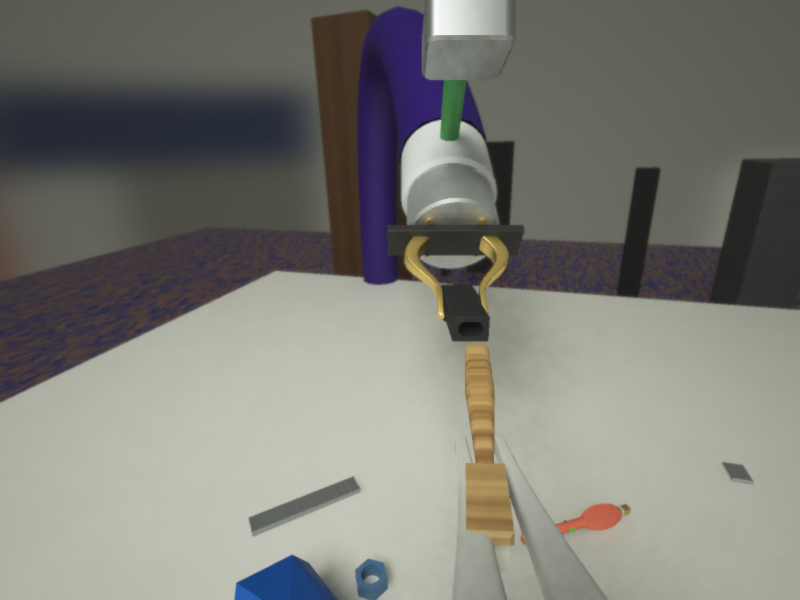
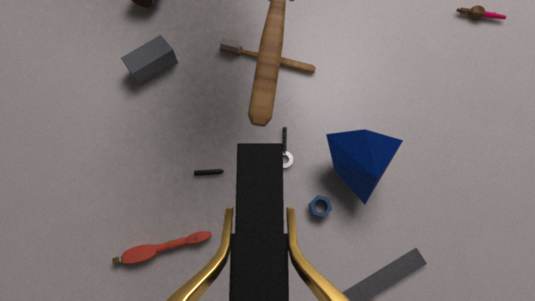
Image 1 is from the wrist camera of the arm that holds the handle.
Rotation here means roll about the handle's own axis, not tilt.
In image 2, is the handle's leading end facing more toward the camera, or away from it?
Toward
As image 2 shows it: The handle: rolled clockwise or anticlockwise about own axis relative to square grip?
Clockwise
